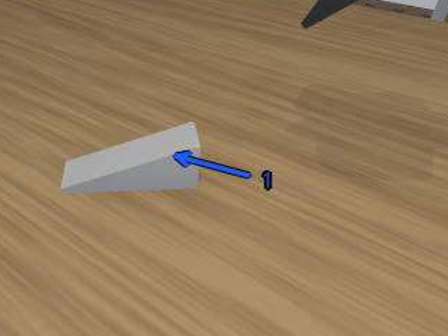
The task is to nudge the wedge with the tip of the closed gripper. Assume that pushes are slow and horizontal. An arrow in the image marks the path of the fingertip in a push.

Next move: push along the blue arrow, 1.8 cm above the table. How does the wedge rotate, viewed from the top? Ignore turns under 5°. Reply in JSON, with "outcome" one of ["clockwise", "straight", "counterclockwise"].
{"outcome": "straight"}
